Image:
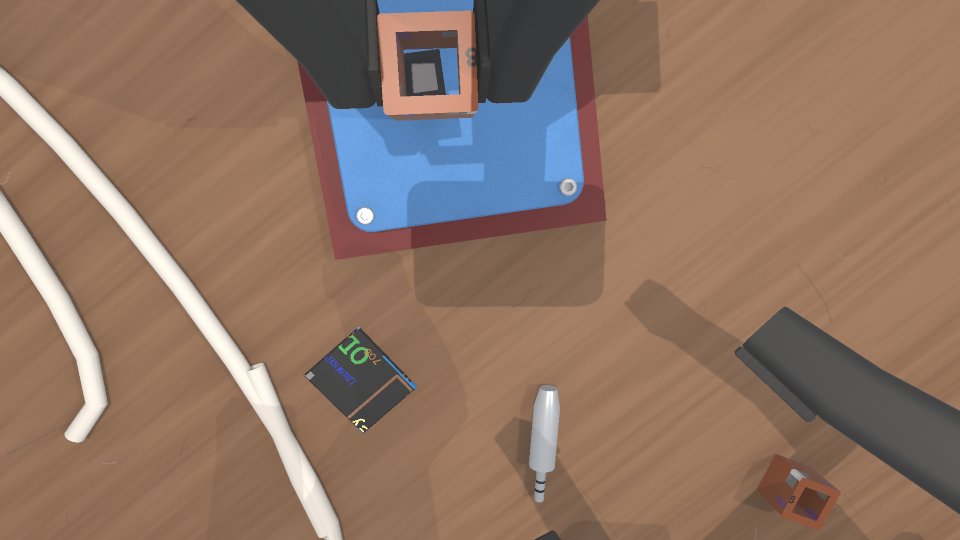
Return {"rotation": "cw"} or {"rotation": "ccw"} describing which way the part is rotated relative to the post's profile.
{"rotation": "cw"}

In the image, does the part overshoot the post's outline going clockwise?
Yes.

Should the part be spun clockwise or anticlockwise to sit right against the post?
anticlockwise

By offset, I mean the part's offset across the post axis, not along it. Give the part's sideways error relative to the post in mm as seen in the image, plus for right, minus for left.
+2.5 mm

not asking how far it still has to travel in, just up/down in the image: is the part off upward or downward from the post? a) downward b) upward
a
